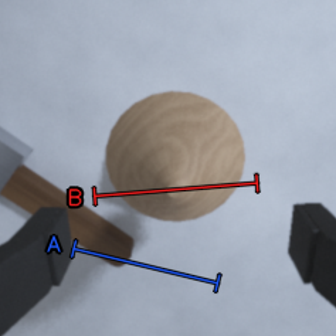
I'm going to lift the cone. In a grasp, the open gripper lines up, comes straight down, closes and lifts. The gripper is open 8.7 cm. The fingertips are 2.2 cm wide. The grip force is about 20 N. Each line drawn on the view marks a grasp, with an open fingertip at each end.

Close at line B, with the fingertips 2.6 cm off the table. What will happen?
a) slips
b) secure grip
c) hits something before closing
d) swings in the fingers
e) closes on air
a
